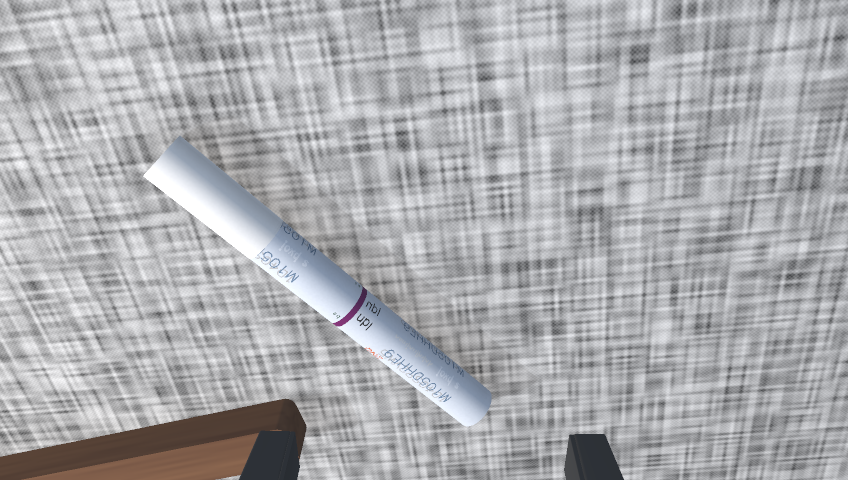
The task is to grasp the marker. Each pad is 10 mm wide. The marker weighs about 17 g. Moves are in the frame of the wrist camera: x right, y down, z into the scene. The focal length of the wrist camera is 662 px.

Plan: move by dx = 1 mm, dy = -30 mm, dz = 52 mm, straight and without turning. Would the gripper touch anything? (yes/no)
no

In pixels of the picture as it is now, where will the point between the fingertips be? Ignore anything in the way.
[432, 282]
